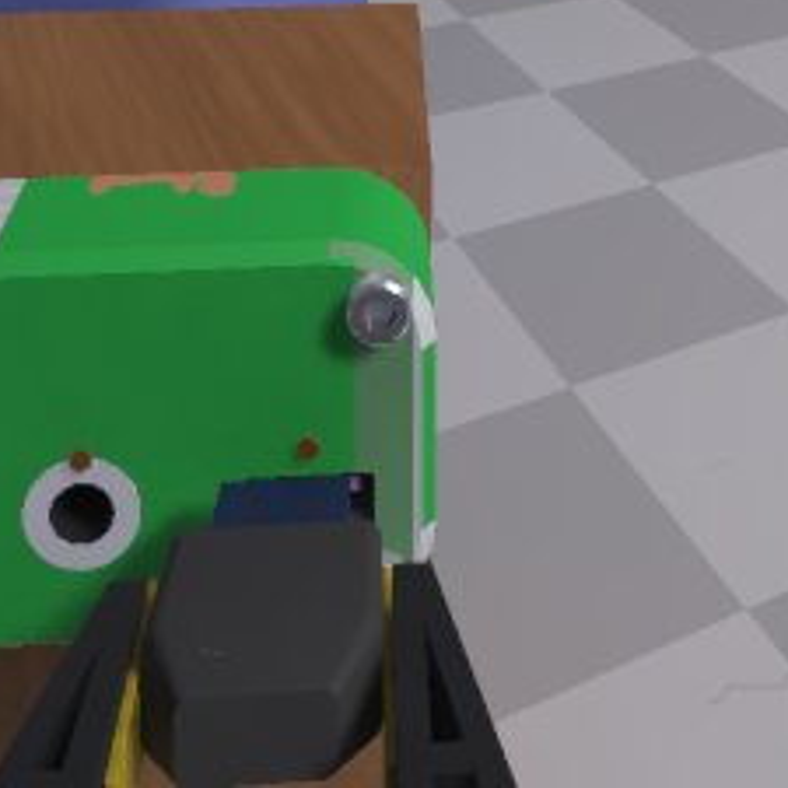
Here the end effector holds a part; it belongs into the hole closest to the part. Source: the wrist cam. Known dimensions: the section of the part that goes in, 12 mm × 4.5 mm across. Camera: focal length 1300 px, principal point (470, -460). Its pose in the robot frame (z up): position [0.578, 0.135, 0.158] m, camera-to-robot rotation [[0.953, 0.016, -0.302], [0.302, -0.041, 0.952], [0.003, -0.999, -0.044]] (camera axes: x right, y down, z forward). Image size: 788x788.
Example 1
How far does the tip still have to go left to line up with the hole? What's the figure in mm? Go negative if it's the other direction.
-2.2
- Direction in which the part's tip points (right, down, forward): [-0.07, 0.21, 0.97]
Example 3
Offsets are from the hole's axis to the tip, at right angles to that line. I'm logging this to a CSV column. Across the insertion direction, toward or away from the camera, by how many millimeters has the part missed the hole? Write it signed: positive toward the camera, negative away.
2.2
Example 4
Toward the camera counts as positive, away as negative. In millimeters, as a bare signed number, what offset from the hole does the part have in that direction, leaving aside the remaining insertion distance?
2.2
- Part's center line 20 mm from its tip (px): (268, 636)
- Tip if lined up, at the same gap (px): (307, 528)
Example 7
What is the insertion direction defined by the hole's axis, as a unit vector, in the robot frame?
[-0.37, 0.93, 0.00]
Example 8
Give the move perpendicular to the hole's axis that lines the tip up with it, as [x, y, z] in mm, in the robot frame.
[1.9, 0.7, -2.4]
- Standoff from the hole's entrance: 3.2 mm
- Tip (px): (285, 504)
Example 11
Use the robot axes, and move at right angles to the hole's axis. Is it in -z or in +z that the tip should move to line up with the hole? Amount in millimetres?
2.4 mm -z
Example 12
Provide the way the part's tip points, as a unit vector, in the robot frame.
[-0.36, 0.90, -0.26]
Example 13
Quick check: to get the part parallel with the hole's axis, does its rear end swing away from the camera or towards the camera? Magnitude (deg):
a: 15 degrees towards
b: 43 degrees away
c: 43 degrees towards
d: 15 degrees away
d
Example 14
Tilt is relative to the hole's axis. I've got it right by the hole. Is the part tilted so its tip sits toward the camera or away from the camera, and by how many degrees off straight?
Tip away from the camera, 15°
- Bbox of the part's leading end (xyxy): [218, 473, 350, 536]
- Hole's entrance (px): (308, 501)
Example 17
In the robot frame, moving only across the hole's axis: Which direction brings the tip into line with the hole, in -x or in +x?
+x
